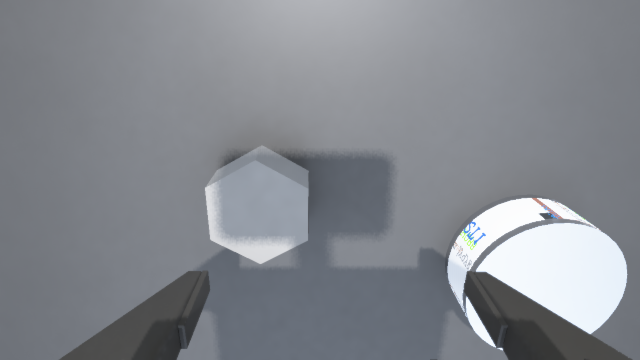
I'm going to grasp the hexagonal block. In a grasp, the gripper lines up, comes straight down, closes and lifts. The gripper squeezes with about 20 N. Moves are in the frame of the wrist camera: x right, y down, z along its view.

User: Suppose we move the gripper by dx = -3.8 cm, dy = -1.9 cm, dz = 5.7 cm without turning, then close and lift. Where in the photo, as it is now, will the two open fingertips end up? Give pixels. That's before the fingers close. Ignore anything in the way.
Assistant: (166, 214) and (350, 215)

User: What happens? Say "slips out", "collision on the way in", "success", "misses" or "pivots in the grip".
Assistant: success
